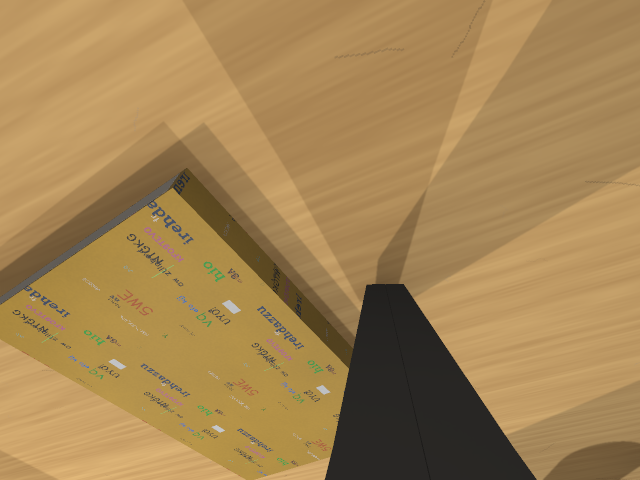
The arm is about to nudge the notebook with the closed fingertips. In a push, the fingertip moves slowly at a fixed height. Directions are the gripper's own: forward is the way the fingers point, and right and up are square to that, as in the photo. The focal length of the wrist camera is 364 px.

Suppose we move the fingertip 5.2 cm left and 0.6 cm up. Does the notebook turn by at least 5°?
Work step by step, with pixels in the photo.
The push goes from [381, 301] to [214, 288].
In the photo, it goes mostly left.
The center of mass is at [227, 372]. Projected to the push's height, it's at [228, 368].
The push's line passes above the center of mass.
Pushing left, above the center of mass, turns it counterclockwise.
Answer: Yes.
